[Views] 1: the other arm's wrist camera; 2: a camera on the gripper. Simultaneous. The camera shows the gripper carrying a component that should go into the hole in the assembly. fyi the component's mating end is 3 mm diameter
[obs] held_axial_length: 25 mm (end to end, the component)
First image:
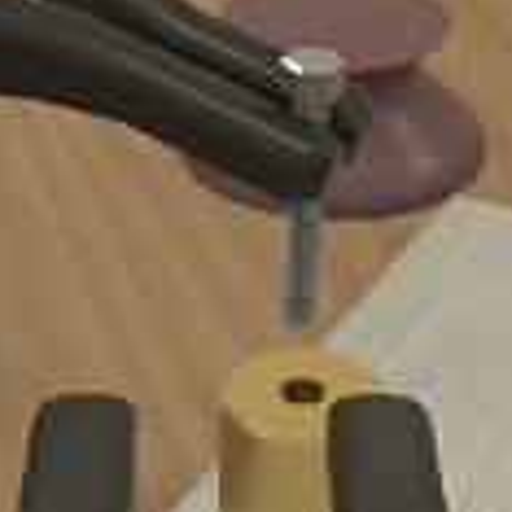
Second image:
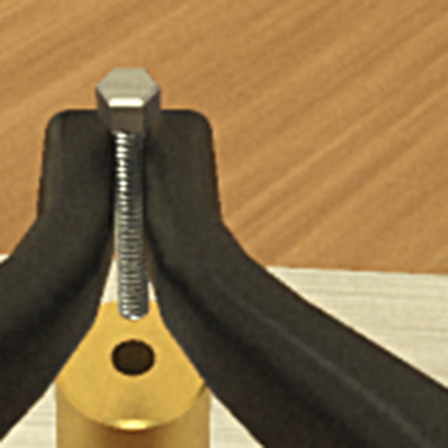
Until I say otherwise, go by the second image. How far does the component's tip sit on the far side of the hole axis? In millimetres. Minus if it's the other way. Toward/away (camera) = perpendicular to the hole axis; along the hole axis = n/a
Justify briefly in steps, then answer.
The second image: tip at (133, 309), hole at (133, 357)
The first image: tip at (297, 322), hole at (303, 391)
Let g be the gap along the axis, d the offset away from the second image's camera, and s the offset to the right in the second image
s ≈ 0.1 mm
In the second image it looks 4.0 mm out along the axis: 0.65 g + 0.76 d = 4.0
In the first image it looks 5.8 mm out along the axis: 0.83 g - 0.21 d - 0.52 s = 5.8
Solving: g = 6.9 mm, d = -0.6 mm
Answer: -0.6

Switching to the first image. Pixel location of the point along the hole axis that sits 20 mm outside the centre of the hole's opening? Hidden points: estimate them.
(306, 188)

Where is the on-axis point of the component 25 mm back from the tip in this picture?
(313, 59)

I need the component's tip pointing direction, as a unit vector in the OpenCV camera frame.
[-0.04, 0.94, 0.32]

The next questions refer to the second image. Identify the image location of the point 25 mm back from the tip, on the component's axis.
(127, 84)

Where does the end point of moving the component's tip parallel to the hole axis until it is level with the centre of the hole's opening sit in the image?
(133, 363)

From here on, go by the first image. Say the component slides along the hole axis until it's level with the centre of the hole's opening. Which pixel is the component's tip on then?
(296, 390)

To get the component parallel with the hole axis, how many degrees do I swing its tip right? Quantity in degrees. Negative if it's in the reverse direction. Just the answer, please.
2
